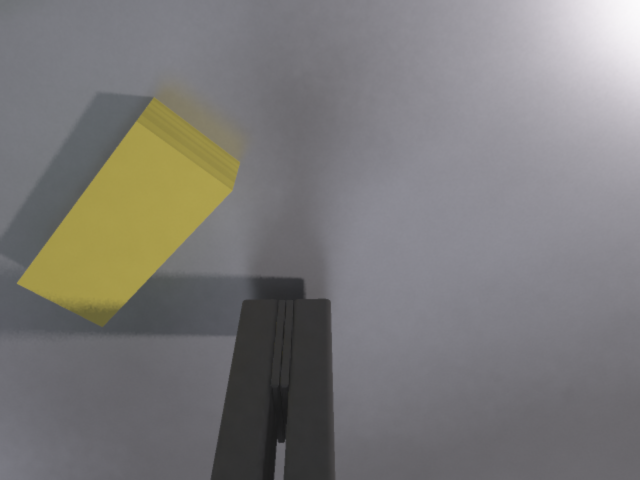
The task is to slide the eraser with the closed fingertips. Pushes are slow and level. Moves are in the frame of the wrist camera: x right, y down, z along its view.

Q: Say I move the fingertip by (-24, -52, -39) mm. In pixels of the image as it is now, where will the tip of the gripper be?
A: (152, 94)

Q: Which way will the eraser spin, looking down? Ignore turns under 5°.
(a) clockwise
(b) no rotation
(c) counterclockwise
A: c
